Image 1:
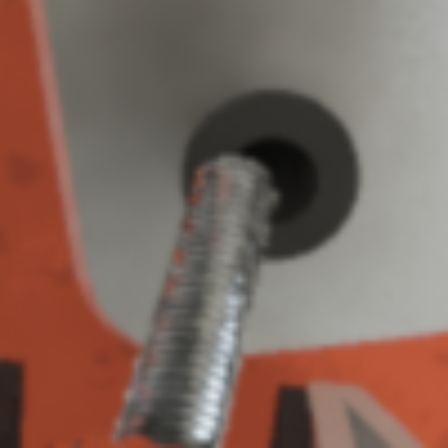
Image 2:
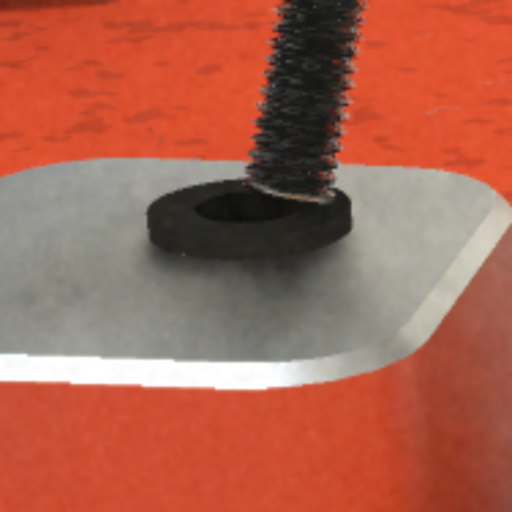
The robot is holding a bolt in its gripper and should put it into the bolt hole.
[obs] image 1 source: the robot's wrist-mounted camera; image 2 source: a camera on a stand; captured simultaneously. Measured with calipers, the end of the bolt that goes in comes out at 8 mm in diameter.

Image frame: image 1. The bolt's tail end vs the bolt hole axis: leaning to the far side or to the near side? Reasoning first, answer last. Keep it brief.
Tip at [235, 189]
30 mm back along its center line: [172, 424]
If it were straight, that would be at [240, 349]
The difference has a component of 80.3 px to the far side
At about 11.5 px/mm, that's 80.3 / 11.5 = 7.0 mm
Its tail end leans asin(7.0 / 30) = 13° that way, so its tip points to the near side
Answer: Far side
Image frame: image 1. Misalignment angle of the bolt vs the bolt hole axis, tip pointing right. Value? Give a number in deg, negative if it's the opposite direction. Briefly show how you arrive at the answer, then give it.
Tip at [235, 189]
30 mm back along its center line: [172, 424]
If it were straight, that would be at [240, 349]
The difference has a component of 76.1 px left
At about 13.59 px/mm, that's 76.1 / 13.59 = 5.6 mm
Its tail end leans asin(5.6 / 30) = 11° that way, so its tip points right
Answer: 11
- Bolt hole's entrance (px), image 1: [271, 181]
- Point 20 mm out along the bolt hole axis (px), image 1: [281, 276]
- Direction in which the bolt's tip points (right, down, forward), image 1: [0.21, -0.51, 0.83]
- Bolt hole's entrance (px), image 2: [249, 206]
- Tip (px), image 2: [287, 194]
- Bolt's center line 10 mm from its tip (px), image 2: [308, 76]
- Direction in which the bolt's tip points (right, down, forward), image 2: [-0.22, 0.95, 0.21]
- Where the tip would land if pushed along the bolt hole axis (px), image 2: [288, 208]
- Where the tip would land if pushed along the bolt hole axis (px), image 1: [235, 184]
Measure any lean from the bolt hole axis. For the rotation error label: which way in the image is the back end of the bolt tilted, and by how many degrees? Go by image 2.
Right, 15°
